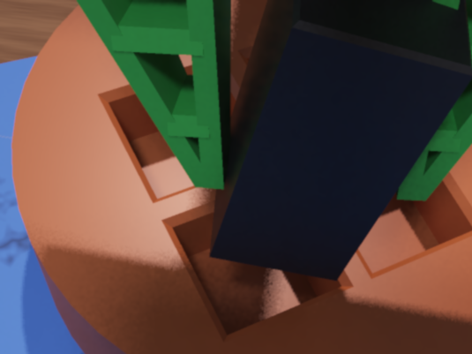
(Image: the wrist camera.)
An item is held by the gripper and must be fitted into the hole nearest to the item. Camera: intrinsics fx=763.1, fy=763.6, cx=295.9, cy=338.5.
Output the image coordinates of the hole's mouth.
x=257, y=253
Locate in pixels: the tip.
x=276, y=217
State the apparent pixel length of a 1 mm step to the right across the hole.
5.7
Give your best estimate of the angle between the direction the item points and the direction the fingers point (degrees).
25 deg
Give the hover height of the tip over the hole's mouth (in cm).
1.24 cm
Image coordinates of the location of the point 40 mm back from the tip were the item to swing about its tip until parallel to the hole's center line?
x=314, y=38
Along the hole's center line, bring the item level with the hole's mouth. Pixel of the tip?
x=268, y=253
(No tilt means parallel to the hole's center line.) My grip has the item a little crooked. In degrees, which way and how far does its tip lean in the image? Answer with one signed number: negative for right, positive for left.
8°
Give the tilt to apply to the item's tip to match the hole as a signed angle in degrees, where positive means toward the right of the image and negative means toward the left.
+8°
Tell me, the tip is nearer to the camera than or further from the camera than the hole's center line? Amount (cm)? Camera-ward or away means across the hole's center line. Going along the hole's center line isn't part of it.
Further, 0.04 cm
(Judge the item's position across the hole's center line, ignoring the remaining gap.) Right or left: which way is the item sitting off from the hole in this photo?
right
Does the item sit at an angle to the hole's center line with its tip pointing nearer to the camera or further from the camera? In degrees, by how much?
Nearer, 7 deg
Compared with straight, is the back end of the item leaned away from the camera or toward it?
Away from the camera
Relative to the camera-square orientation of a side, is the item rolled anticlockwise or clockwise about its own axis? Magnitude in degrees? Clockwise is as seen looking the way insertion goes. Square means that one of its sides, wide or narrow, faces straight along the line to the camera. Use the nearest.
Anticlockwise, 18 deg
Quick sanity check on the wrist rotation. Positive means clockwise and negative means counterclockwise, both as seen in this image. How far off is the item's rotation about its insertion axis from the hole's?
31°
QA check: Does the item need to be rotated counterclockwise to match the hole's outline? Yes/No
Yes
